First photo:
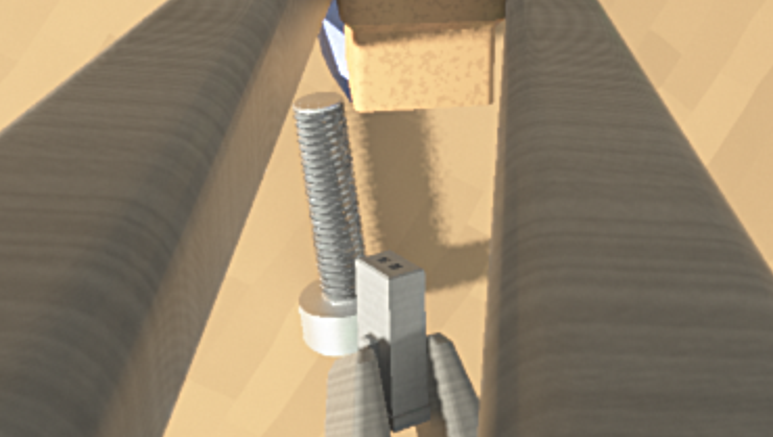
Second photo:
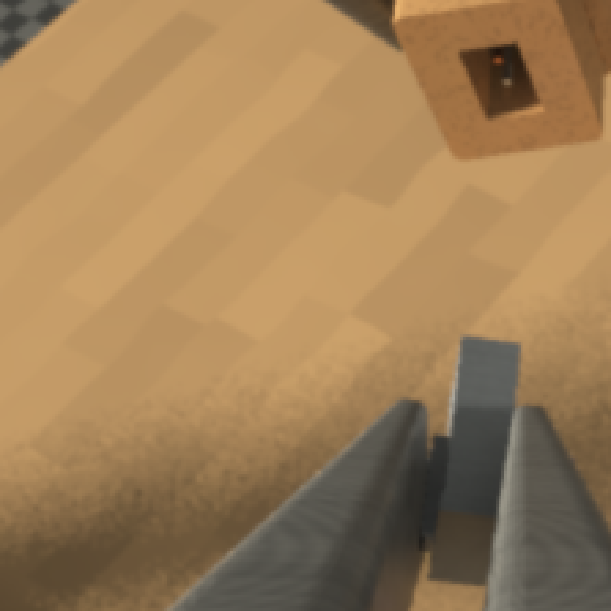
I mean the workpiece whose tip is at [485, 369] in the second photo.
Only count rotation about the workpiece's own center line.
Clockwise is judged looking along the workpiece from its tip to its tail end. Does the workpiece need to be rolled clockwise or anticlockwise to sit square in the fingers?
Clockwise
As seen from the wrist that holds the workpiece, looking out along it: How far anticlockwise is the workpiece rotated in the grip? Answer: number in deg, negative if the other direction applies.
-8
